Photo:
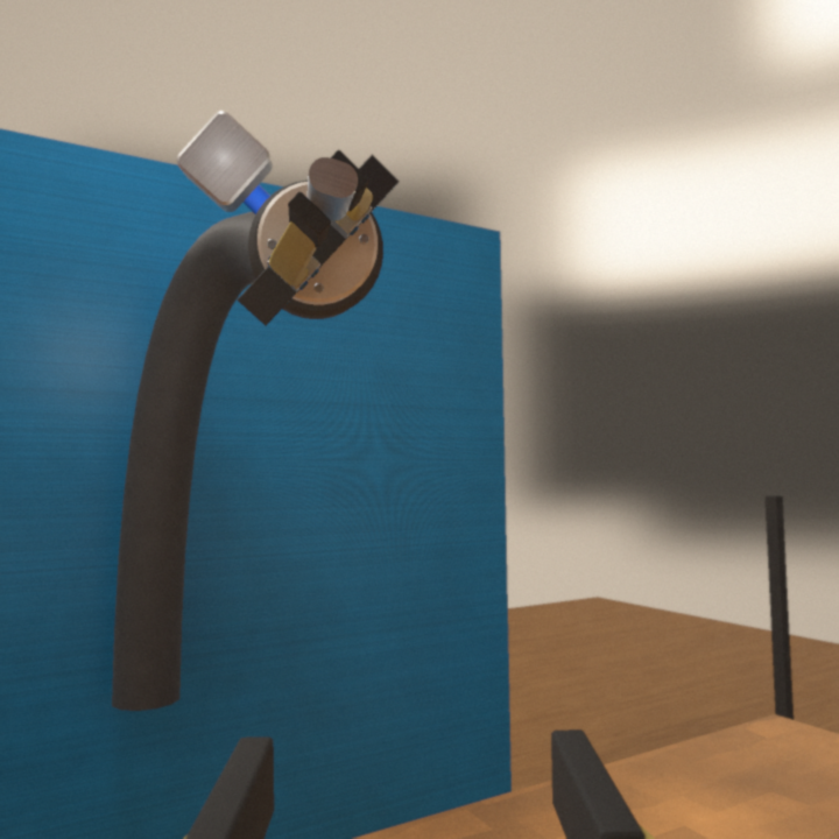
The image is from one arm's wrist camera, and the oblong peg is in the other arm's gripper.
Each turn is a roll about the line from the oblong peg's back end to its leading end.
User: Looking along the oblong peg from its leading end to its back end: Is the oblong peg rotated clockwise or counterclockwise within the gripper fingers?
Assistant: counterclockwise

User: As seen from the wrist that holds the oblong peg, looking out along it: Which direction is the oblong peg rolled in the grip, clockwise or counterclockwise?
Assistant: clockwise

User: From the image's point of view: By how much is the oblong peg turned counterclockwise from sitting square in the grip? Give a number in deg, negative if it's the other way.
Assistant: 27

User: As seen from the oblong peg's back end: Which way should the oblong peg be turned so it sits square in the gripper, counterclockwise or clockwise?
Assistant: counterclockwise
